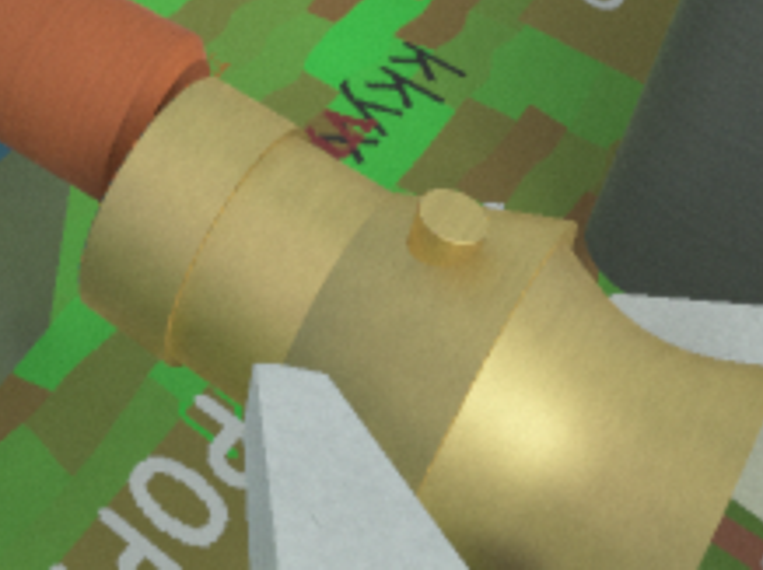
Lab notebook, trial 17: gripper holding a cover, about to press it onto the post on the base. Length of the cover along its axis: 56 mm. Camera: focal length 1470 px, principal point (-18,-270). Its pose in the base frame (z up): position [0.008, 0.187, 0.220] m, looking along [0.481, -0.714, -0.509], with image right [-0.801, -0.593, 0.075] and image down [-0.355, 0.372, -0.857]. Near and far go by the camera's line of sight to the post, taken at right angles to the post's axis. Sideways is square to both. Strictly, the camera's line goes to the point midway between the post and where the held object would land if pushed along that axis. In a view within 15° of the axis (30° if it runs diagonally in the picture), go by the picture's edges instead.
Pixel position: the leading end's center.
(153,190)
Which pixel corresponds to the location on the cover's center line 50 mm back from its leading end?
(627,501)
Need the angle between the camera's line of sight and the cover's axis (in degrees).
73°
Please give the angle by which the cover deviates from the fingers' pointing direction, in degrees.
3°
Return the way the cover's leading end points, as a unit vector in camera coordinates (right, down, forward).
[-0.76, -0.38, 0.52]
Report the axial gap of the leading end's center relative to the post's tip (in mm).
1.8 mm
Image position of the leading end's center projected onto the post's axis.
(185,138)
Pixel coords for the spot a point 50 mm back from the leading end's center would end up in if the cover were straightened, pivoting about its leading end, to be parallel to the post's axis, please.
(638,476)
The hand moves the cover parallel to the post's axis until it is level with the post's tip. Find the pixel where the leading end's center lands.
(139,182)
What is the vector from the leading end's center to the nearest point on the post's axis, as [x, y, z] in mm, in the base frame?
[0.0, -5.7, 3.2]
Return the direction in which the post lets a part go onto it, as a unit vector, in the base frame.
[1.00, 0.00, 0.00]
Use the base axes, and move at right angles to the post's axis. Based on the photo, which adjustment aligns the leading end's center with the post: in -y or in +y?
-y
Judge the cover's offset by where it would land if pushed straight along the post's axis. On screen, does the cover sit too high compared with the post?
No
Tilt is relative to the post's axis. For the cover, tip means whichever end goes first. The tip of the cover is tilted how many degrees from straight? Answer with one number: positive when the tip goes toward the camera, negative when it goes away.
-2°
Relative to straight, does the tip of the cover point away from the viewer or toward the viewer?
away
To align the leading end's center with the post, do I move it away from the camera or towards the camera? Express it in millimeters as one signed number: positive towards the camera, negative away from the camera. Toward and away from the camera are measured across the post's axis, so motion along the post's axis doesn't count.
-1.5
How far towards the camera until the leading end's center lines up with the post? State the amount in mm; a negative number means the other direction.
-1.5
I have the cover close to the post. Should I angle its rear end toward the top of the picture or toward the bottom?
Top
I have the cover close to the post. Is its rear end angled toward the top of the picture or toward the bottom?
Bottom
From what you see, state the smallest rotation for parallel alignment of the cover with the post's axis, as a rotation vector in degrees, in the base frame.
[0, 0, 3]
